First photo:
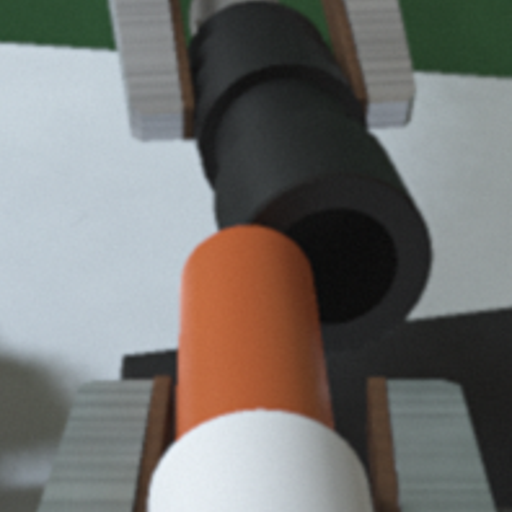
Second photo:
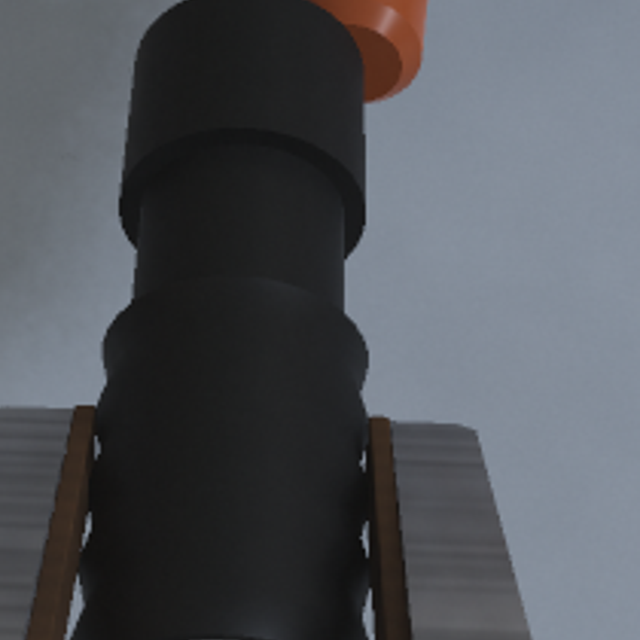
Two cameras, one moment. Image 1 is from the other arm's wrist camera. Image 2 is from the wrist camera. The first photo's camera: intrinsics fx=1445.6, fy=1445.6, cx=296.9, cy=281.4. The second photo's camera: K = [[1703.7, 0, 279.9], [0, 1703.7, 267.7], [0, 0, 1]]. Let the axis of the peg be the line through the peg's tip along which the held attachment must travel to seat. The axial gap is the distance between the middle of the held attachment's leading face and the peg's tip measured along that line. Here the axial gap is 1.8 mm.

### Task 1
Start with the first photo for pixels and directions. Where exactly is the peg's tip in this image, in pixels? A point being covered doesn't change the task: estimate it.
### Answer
(246, 276)
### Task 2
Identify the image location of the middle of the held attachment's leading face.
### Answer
(333, 267)
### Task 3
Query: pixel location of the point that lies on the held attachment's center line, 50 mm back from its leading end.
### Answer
(256, 72)
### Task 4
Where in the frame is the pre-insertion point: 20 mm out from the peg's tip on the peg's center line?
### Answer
(240, 178)
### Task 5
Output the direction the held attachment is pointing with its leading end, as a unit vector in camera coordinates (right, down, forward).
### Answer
[0.16, 0.46, -0.87]
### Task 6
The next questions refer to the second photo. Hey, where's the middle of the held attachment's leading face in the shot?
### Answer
(249, 72)
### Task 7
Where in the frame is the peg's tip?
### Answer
(349, 64)
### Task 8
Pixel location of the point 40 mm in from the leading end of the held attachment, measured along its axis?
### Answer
(227, 522)
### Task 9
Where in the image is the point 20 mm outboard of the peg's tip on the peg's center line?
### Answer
(322, 258)
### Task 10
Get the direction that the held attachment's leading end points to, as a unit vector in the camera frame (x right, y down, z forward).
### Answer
[0.02, -0.76, 0.64]
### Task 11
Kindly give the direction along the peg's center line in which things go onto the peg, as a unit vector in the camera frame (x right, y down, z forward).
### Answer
[0.12, -0.75, 0.65]
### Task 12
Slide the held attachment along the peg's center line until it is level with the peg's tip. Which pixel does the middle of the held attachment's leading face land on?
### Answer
(252, 56)
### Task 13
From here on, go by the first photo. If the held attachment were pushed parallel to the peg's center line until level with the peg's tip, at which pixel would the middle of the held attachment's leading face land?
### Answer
(335, 277)
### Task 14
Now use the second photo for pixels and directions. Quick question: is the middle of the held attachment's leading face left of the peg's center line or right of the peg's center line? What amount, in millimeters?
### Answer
Left, 7 mm
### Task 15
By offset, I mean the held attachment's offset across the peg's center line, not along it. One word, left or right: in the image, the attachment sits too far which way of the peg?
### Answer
left
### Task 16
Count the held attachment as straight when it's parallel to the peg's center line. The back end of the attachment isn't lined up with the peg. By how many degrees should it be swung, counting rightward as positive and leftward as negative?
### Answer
-6°
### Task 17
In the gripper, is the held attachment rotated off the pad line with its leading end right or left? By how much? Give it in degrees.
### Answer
0°
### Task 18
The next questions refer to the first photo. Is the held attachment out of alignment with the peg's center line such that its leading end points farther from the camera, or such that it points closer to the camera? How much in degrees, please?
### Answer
0°
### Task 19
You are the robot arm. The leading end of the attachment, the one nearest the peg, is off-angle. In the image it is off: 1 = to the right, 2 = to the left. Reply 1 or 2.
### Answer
1
